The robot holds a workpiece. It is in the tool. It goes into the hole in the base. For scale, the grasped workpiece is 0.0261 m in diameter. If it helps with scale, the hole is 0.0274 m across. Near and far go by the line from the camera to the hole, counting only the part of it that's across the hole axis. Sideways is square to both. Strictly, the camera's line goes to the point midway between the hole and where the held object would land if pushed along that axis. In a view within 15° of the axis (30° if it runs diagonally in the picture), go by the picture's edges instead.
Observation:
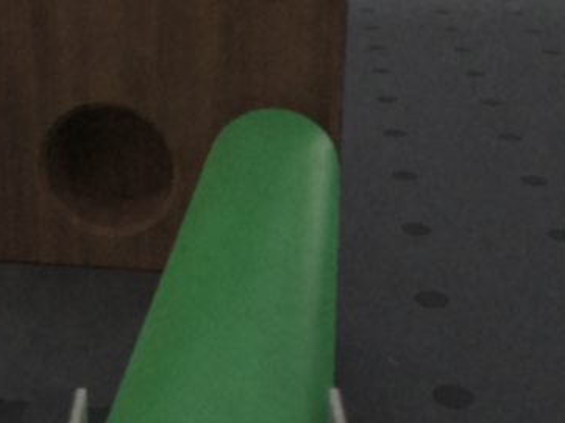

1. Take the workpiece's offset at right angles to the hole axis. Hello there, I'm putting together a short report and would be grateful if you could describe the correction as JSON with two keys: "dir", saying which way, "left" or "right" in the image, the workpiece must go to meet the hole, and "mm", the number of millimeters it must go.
{"dir": "left", "mm": 31.0}
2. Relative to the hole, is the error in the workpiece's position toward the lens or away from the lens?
Toward the lens
